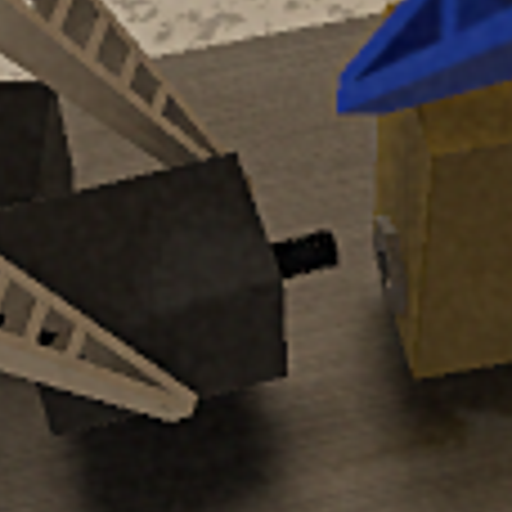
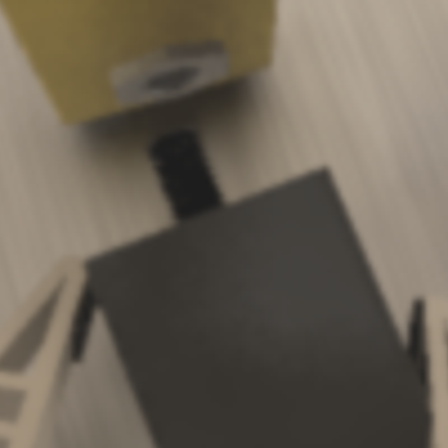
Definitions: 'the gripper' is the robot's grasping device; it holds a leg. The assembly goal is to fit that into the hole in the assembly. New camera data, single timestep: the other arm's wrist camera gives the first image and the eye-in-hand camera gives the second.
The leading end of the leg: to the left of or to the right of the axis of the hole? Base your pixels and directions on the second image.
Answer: Left
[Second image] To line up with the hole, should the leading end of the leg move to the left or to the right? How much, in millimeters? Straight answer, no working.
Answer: 2.5 mm right
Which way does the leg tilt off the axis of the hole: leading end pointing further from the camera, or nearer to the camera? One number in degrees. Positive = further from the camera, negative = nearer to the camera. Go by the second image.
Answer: 0
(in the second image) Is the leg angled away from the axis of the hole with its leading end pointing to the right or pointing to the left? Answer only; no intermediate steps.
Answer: Left
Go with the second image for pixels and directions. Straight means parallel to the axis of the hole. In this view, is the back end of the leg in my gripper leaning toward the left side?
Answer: No
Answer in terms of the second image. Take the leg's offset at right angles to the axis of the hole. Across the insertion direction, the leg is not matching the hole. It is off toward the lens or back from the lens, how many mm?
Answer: Toward the lens, 4.9 mm.
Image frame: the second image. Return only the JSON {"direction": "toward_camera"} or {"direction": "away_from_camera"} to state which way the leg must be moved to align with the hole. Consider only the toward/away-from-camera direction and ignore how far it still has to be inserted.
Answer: {"direction": "away_from_camera"}
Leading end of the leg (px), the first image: (333, 247)
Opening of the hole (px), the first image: (383, 264)
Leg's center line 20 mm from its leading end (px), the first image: (232, 273)
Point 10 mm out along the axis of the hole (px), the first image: (332, 273)
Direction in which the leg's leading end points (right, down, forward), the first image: [0.96, -0.25, 0.10]
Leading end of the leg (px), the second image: (170, 137)
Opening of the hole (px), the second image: (172, 80)
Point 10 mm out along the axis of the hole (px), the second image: (192, 145)
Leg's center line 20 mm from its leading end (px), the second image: (224, 272)
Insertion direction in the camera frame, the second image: [-0.30, -0.90, 0.32]
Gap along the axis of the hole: 9.2 mm
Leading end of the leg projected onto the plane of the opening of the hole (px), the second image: (152, 76)
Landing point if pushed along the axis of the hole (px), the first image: (381, 239)
